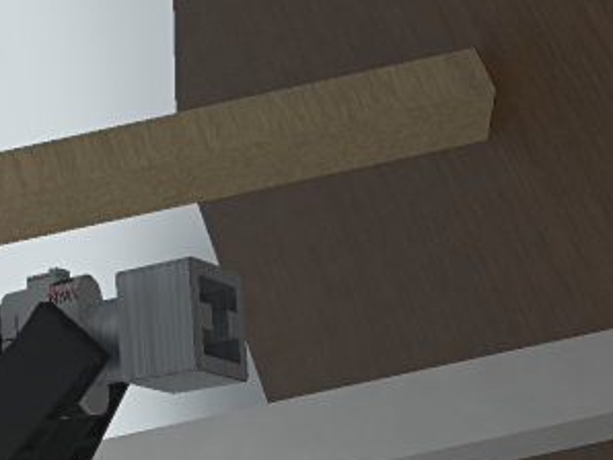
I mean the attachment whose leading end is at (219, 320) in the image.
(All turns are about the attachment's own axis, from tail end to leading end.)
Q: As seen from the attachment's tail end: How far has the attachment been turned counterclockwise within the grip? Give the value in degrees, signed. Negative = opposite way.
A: 11

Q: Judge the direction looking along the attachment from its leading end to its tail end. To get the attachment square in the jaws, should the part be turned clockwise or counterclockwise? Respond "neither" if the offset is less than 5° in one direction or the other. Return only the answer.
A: Counterclockwise
